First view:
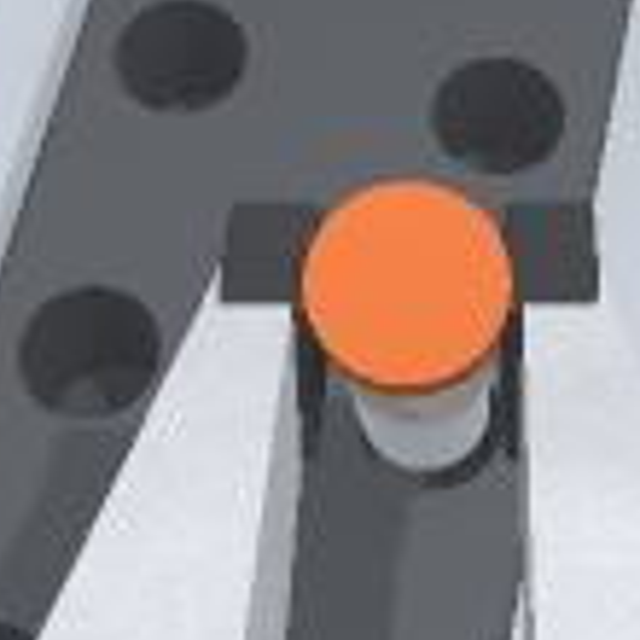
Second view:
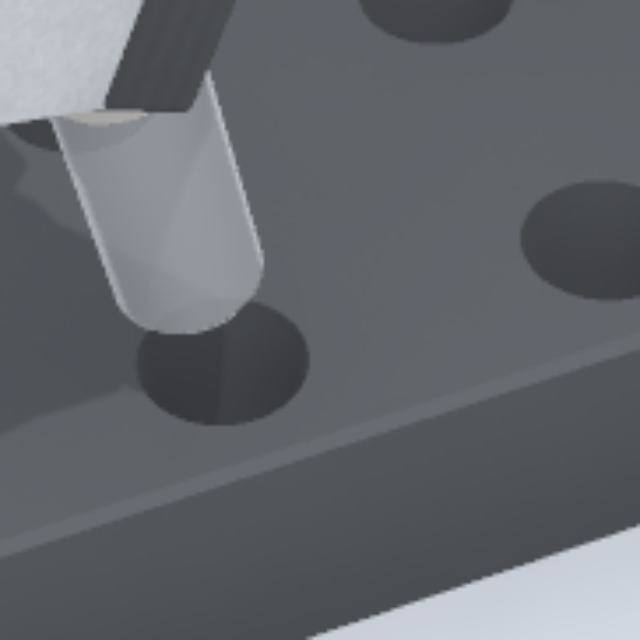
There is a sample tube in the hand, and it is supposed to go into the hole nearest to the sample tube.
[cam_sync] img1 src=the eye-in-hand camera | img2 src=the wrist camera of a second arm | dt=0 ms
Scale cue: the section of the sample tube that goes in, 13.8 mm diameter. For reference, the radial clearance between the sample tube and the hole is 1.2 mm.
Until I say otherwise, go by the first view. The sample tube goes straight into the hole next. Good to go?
Not yet. Tilt the sample tube's upper end 10° to the far side, pivoting on its leading end. Shift the sample tube 2.4 mm to the far side. Then slide it straight in.
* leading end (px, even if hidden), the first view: (424, 406)
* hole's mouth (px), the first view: (431, 420)
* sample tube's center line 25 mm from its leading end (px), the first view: (418, 360)
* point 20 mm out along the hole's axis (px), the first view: (433, 355)
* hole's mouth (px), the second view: (222, 360)
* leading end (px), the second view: (190, 280)
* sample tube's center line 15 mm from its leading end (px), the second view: (153, 169)
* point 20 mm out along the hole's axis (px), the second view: (213, 205)
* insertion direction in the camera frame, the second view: [0.03, 0.61, 0.79]
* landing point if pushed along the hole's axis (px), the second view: (196, 366)
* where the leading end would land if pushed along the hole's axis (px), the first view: (423, 441)
